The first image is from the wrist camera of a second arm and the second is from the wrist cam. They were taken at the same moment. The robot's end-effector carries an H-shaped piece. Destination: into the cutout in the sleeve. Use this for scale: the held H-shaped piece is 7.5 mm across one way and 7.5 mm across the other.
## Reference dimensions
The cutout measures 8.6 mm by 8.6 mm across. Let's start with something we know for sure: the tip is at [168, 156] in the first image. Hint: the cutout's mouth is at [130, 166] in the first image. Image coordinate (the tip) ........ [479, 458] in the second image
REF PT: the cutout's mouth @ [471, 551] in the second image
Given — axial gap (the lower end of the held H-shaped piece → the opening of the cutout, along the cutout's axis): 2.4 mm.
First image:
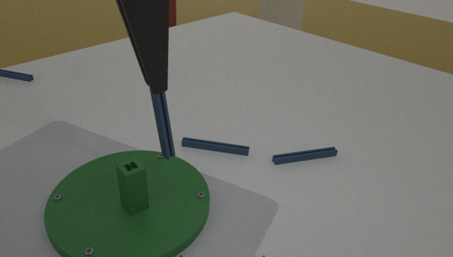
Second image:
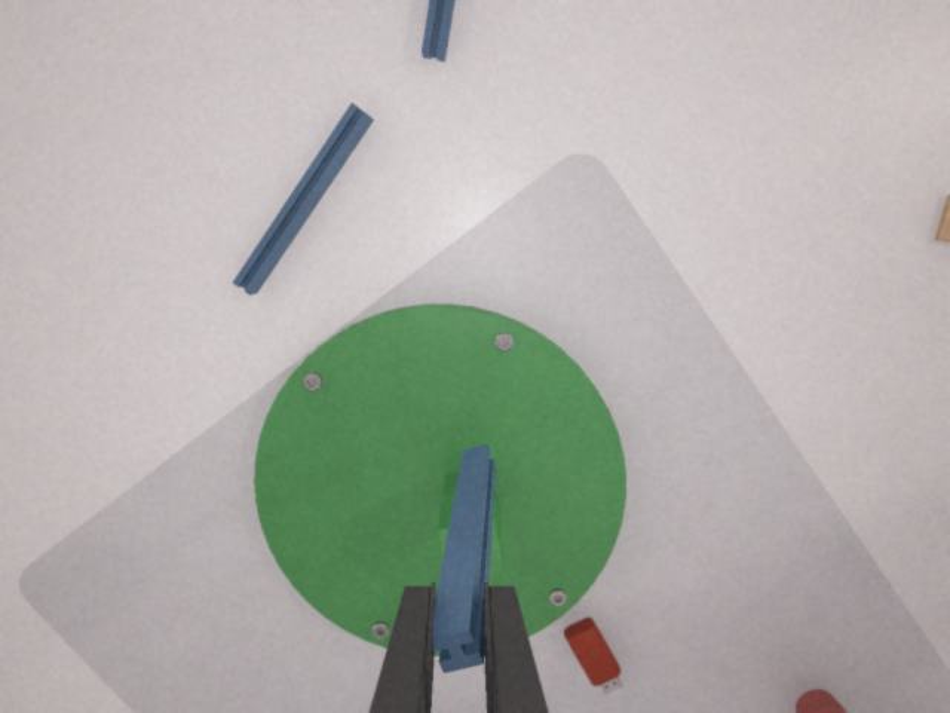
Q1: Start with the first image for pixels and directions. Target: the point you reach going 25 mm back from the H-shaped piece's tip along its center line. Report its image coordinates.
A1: [164, 129]

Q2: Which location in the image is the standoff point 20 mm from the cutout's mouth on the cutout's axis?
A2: [128, 145]

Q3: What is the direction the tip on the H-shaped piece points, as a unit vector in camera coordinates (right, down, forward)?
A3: [0.06, 0.85, 0.53]

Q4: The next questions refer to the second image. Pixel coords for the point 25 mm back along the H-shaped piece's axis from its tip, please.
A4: [474, 504]

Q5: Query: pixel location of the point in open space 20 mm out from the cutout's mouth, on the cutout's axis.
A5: [470, 588]

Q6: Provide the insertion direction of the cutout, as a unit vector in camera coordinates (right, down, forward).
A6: [0.02, -0.20, 0.98]

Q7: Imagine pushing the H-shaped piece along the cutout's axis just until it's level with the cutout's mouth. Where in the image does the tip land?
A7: [479, 455]

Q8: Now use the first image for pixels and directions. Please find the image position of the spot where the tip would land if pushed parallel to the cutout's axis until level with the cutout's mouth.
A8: [169, 158]

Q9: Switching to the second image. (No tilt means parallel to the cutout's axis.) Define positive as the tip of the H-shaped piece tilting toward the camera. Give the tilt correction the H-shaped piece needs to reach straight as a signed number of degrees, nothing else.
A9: -6

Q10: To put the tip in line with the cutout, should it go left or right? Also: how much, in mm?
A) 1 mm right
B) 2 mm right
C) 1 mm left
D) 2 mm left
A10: D

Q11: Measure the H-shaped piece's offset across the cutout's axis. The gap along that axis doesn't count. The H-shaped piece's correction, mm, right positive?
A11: -2 mm

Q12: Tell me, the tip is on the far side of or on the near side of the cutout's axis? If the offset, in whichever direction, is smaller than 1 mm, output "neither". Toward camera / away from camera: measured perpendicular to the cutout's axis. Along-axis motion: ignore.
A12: near side

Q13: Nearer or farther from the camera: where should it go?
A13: farther

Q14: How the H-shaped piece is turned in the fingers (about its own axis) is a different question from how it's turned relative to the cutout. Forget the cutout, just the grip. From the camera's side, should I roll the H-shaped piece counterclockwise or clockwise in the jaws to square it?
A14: clockwise

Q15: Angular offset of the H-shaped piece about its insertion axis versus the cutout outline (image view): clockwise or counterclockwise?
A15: counterclockwise

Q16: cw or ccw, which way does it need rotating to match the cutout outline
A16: cw

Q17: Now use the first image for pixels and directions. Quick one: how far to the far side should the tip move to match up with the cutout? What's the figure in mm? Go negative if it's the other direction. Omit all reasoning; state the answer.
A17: -5

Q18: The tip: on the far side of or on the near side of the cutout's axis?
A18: far side
